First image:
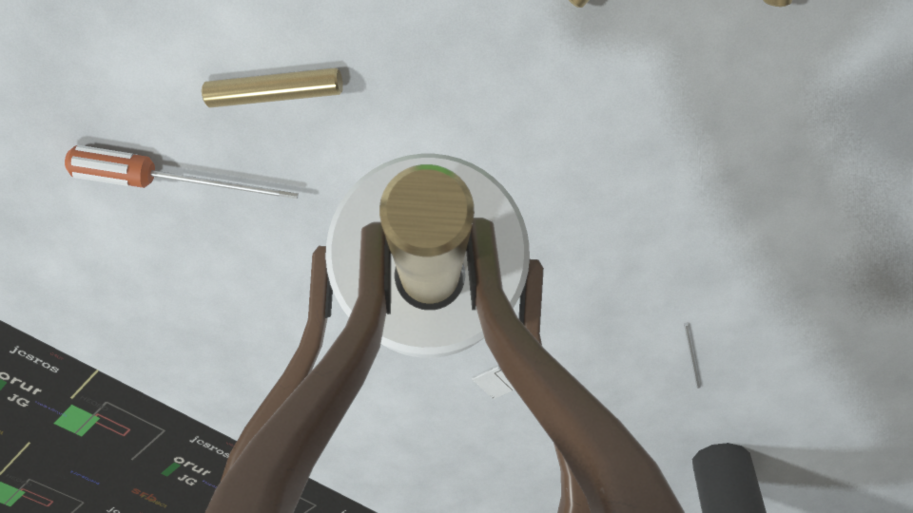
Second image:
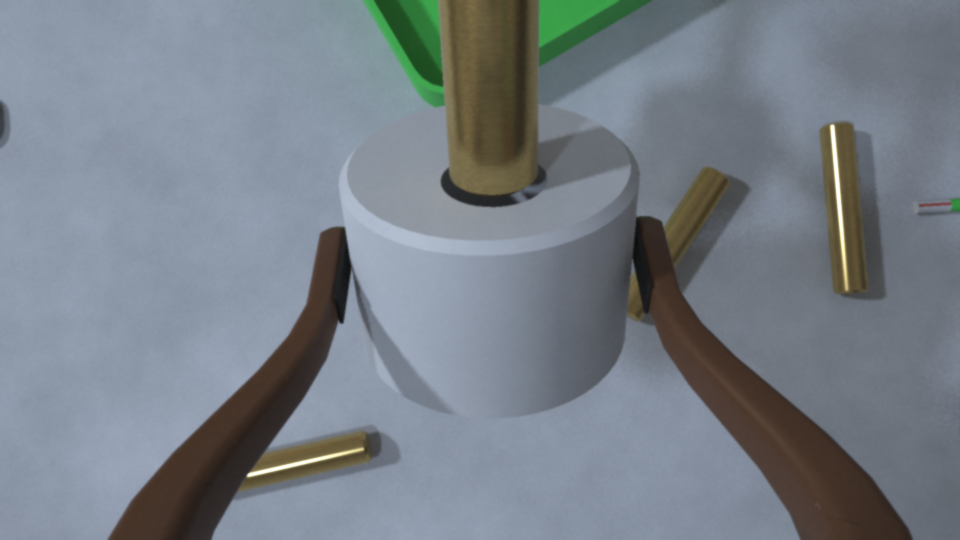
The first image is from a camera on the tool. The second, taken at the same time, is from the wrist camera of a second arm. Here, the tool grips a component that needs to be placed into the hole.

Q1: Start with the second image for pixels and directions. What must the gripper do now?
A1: It's lined up and straight, so guide it straight in.

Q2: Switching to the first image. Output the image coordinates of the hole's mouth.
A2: (429, 274)

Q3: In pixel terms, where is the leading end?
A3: (429, 274)

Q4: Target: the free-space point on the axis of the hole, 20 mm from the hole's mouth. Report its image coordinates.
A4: (429, 261)

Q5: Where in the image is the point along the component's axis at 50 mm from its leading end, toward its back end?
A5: (428, 234)

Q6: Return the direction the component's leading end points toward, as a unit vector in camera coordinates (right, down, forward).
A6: [-0.03, 0.16, 0.99]

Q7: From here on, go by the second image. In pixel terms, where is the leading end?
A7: (493, 177)

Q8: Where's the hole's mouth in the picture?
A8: (493, 178)

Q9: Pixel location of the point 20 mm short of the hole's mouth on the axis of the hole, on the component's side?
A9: (490, 50)

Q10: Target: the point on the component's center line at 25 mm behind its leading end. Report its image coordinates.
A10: (489, 12)

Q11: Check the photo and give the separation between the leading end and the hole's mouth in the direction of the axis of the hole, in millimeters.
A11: 0 mm

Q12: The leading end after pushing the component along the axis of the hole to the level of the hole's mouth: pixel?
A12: (493, 178)

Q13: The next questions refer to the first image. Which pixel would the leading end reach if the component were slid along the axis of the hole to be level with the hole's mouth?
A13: (429, 274)
